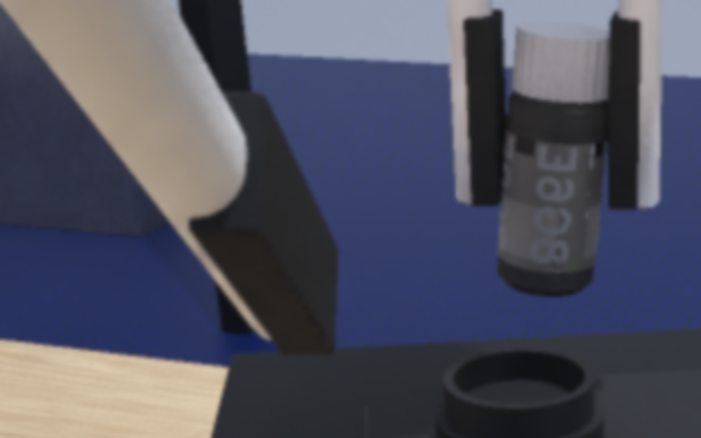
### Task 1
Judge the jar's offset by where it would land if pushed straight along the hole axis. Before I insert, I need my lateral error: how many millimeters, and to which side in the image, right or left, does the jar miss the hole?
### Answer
5.7 mm, right
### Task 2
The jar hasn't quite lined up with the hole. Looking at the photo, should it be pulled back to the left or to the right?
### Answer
It should be pulled back to the left.
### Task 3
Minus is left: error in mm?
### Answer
5.7 mm
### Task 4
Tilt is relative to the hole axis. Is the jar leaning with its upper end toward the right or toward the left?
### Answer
Its upper end is leaning toward the right.
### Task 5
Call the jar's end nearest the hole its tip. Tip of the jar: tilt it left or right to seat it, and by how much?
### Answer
Right by 6°
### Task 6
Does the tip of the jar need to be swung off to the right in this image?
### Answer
Yes.
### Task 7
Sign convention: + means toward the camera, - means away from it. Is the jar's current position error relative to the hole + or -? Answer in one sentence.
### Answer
The error is -.
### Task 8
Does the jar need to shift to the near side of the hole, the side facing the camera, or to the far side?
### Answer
near
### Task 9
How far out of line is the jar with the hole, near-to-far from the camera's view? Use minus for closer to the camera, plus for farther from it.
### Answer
+29.5 mm
